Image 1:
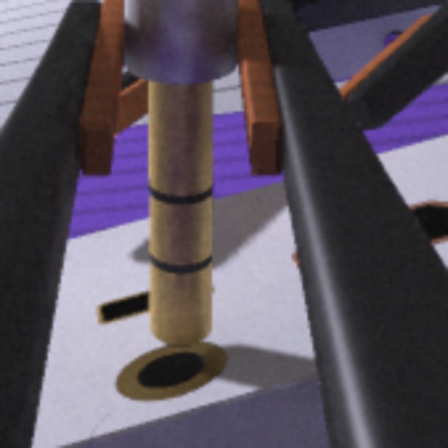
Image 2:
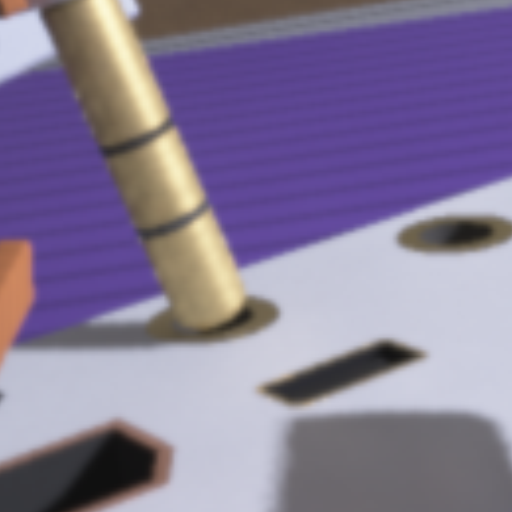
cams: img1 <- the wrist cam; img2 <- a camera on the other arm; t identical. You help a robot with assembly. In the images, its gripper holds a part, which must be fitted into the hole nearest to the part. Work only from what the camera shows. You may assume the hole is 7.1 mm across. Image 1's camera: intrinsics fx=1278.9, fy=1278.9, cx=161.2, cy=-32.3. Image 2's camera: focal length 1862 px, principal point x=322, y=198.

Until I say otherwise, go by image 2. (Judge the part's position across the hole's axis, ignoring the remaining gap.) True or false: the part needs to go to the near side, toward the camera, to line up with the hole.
False
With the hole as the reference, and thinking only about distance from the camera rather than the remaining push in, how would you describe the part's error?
Closer to the camera than the target
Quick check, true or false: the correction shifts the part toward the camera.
False
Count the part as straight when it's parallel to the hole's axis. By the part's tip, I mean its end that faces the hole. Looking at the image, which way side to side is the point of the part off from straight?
Right
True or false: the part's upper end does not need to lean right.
false
